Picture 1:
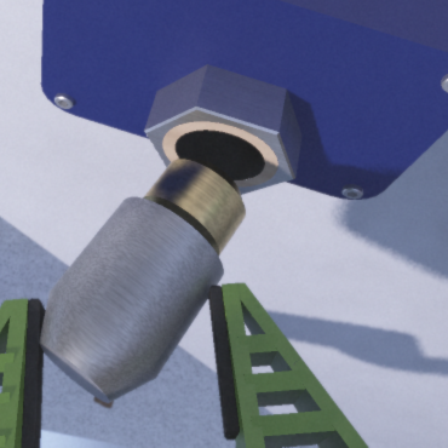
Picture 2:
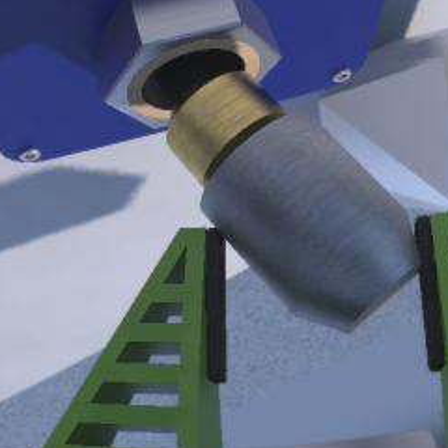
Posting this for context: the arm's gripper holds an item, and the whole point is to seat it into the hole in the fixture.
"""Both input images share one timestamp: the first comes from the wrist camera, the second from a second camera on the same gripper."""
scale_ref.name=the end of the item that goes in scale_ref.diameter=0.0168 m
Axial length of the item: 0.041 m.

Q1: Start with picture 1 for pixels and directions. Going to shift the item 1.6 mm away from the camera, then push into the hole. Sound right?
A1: No. That move goes the wrong way. Tilt the item's rear end 20 deg right, pivoting on its tip. Shift the item 1.6 mm toward the camera. Then push it straight in.

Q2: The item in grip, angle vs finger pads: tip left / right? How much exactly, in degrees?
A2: right, 39 deg
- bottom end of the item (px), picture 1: [213, 181]
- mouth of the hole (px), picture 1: [219, 156]
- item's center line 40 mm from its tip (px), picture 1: [76, 369]
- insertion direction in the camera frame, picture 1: [0.25, -0.77, 0.58]
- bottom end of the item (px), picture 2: [201, 100]
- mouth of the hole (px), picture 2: [194, 80]
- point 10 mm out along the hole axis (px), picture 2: [212, 135]
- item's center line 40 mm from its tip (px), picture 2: [381, 295]
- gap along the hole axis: 4.7 mm
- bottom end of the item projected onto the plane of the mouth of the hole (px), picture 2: [192, 75]
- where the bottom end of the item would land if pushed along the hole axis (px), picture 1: [218, 160]

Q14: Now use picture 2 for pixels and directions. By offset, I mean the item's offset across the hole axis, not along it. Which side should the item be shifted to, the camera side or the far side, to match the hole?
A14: The far side, 1.6 mm.

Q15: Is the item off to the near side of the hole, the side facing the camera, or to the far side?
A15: near
